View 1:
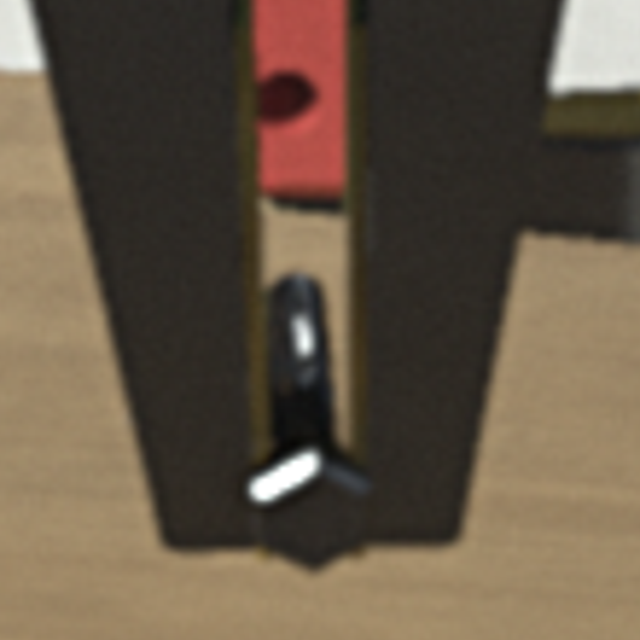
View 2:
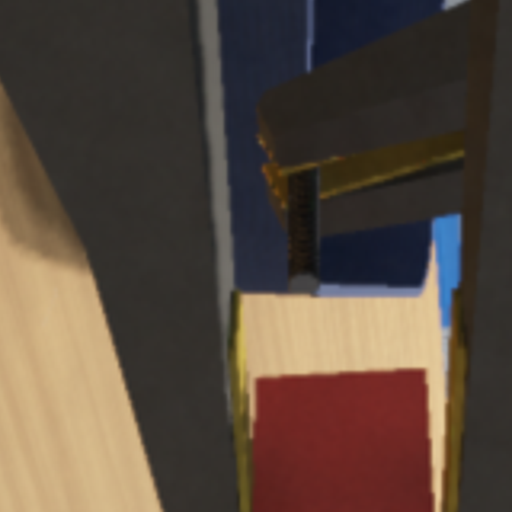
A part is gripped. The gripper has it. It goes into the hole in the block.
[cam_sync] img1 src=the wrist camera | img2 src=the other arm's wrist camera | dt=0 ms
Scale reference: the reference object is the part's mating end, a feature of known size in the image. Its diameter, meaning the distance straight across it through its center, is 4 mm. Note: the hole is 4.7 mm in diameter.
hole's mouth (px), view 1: (286, 101)
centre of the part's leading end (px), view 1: (295, 298)
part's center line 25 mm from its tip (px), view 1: (310, 484)
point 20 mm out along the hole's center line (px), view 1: (292, 211)
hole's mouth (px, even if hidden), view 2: (337, 449)
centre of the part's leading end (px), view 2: (304, 285)
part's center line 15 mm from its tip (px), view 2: (303, 197)
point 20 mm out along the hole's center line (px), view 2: (335, 317)
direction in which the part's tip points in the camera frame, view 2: [0.02, 0.84, -0.54]
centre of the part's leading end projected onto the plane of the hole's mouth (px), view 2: (304, 451)
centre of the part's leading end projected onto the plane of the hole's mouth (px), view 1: (288, 151)
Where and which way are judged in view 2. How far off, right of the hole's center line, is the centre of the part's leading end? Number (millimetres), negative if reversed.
-3.6
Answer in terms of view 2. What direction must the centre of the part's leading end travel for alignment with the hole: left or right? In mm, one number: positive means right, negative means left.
3.6
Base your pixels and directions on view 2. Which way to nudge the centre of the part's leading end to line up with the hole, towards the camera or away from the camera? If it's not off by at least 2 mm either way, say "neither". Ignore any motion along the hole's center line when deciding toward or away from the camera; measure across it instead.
neither
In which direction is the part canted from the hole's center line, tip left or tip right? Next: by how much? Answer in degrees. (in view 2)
0°
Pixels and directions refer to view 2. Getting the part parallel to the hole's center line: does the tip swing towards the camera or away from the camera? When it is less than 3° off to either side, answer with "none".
none
